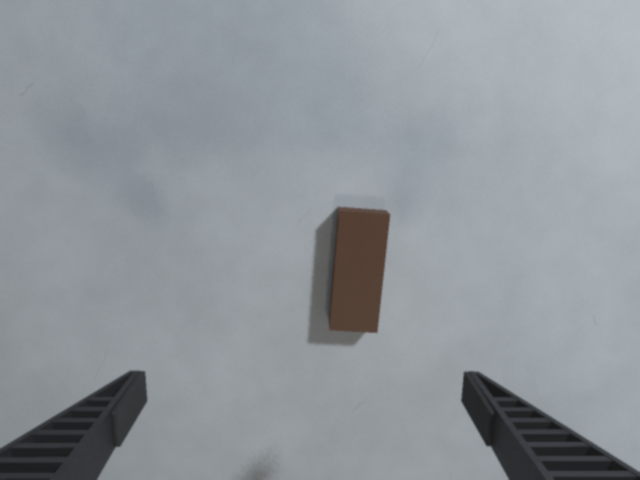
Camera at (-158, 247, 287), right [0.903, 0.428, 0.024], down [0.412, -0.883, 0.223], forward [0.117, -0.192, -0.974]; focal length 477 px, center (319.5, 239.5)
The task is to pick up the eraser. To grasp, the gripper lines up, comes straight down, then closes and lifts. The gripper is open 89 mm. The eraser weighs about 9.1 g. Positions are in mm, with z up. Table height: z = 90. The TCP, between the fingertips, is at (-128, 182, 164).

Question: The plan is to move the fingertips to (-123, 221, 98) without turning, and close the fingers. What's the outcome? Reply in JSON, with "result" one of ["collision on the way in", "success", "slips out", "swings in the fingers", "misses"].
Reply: {"result": "success"}

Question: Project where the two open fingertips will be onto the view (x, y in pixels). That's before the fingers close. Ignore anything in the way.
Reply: (248, 226) and (467, 228)

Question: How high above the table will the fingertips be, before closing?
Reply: 8 mm
